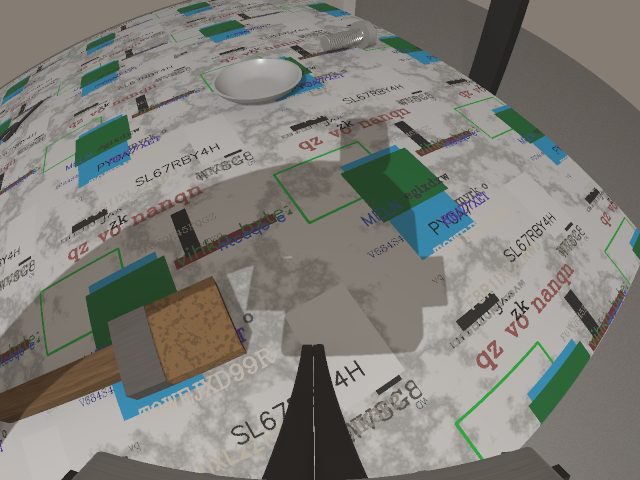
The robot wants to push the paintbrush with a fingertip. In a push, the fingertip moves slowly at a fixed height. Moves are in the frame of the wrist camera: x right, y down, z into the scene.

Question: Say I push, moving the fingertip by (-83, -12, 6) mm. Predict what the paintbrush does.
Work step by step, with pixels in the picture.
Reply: The push goes from (313, 352) to (167, 319).
In the picture, it goes mostly left.
The center of mass is at (116, 363).
The push's line passes above the center of mass.
Pushing left, above the center of mass, turns it counterclockwise.
Answer: It slides, and turns counterclockwise by about 10° (seen from above).

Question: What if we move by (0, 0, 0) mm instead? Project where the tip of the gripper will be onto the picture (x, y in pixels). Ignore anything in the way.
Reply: (313, 352)
